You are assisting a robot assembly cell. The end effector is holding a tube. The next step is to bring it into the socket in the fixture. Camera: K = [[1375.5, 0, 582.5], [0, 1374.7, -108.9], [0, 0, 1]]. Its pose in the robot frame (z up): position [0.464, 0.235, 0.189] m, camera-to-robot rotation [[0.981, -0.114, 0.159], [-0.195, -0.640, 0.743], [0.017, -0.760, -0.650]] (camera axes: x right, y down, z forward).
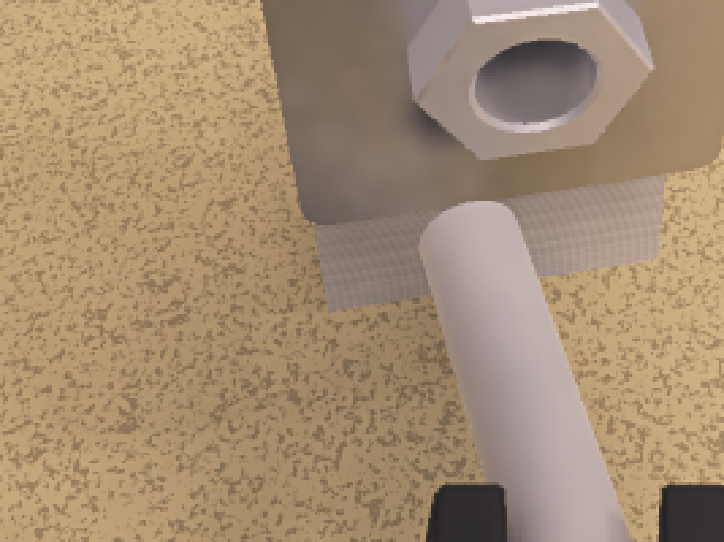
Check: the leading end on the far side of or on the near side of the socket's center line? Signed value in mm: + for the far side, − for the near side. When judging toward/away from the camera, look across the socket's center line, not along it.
21.1
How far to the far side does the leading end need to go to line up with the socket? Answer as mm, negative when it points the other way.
-21.1
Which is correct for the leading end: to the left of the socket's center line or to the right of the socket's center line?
left
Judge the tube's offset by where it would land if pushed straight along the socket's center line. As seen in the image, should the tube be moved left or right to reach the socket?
Right
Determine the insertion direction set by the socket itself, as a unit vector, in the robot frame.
[0.00, 1.00, 0.00]
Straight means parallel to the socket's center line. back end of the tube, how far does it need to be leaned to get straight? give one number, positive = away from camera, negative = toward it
+3°
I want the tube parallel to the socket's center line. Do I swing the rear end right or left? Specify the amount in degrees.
left, 7 deg
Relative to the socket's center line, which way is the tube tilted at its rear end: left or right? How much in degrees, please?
right, 7 deg
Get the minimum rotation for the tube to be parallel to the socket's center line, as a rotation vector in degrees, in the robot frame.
[4, 0, -7]
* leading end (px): (468, 236)
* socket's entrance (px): (536, 87)
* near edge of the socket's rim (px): (530, 45)
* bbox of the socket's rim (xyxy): [475, 43, 597, 128]
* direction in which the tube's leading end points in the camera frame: [-0.31, -0.57, 0.76]
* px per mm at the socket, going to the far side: 6.5
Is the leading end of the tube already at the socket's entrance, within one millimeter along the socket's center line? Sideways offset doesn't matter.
yes
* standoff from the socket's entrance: 0.9 mm
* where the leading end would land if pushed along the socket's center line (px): (467, 229)
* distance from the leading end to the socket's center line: 23.4 mm
